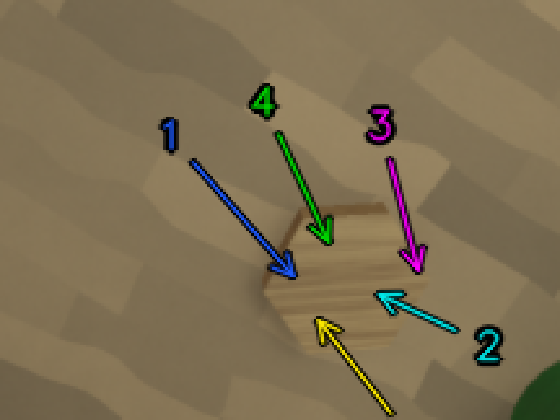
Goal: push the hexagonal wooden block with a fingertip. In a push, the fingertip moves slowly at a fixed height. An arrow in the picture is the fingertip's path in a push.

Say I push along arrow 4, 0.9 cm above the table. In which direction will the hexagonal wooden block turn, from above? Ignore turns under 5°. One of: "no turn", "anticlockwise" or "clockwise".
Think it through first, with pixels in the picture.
The push goes from (278, 134) to (328, 241).
In the picture, it goes mostly down.
The center of mass is at (345, 279).
The push's line passes through the center of mass.
Pushing down, through the center of mass, slides it with almost no turn.
Answer: no turn
